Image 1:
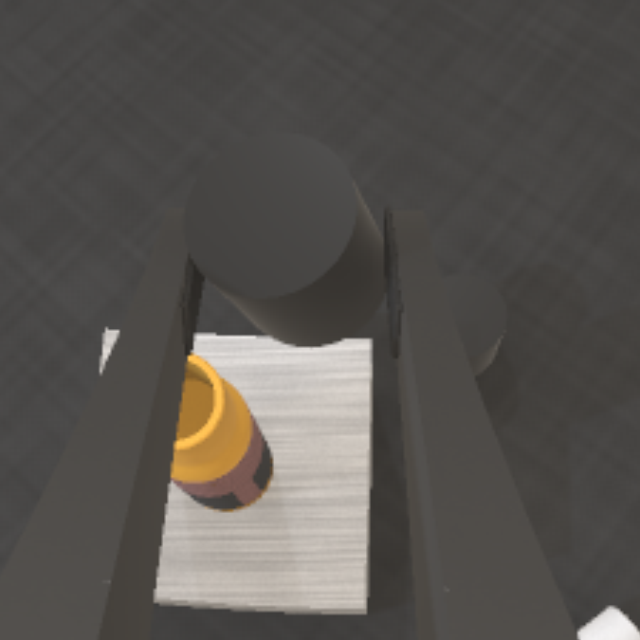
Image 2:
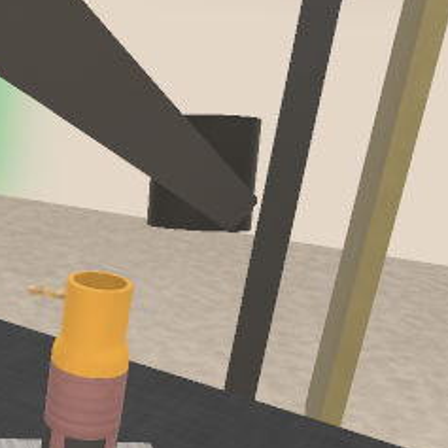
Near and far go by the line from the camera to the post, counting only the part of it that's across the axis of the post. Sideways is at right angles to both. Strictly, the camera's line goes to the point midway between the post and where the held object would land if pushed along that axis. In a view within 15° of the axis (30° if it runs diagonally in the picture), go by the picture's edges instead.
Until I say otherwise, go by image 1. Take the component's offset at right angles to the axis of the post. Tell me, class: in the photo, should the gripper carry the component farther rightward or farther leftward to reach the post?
It should carry it farther leftward.
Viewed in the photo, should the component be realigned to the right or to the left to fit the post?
Left
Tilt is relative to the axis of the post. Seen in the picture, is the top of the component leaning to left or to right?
left
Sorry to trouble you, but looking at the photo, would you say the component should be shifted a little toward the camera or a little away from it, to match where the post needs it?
toward
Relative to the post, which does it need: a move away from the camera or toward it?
toward
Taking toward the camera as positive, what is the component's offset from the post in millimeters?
-3 mm
